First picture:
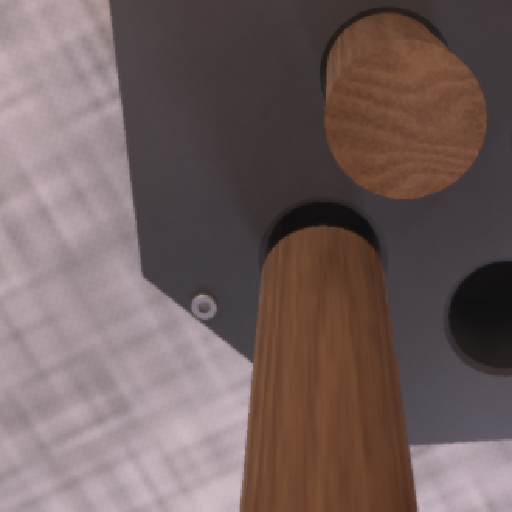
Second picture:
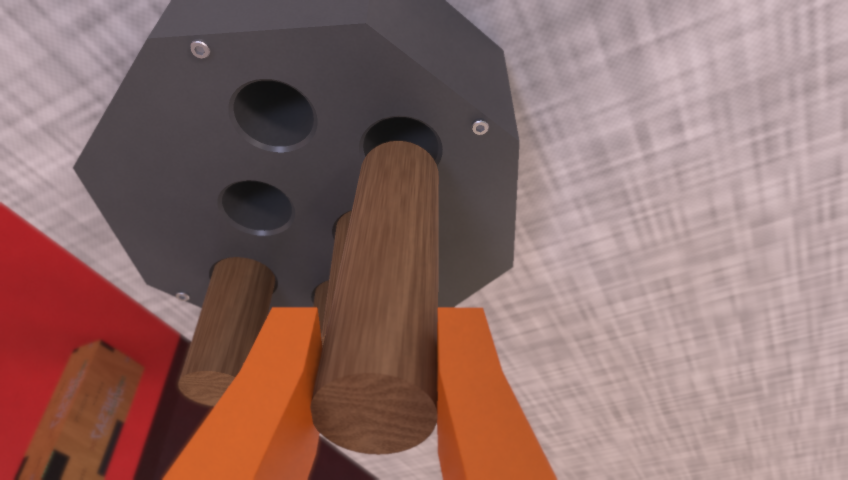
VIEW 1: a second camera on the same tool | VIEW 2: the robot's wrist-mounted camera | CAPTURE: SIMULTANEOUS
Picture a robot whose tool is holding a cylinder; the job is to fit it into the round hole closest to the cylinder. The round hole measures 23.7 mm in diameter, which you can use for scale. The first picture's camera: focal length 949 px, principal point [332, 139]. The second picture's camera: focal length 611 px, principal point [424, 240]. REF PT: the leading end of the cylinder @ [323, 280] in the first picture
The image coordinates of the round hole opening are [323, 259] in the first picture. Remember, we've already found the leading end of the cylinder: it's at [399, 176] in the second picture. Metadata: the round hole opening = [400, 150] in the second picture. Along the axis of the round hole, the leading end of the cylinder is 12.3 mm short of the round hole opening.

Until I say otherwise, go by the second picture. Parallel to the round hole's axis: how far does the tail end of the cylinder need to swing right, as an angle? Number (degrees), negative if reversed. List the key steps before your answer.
Tip at [399, 176]
50 mm back along its center line: [387, 284]
If it were straight, that would be at [393, 310]
The difference has a component of 6.9 px left
At about 4.21 px/mm, that's 6.9 / 4.21 = 1.6 mm
Its tail end leans asin(1.6 / 50) = 2° that way, so its tip points right
Answer: 2
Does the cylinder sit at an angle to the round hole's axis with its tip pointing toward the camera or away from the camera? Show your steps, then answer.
If it were straight, the cylinder would be seen about 41° from end-on
It's seen about 30° from end-on
Its tail end leans 41 - 30 = 11° toward the camera, so its tip points away from the camera
Answer: away
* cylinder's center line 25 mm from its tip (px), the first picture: [324, 359]
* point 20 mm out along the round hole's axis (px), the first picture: [322, 295]
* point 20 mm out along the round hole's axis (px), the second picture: [398, 193]
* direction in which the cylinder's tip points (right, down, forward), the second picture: [0.02, -0.59, 0.81]
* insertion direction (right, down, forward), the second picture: [0.00, -0.72, 0.69]
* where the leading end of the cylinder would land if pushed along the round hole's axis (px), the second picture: [400, 150]
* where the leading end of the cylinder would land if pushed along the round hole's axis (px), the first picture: [323, 259]
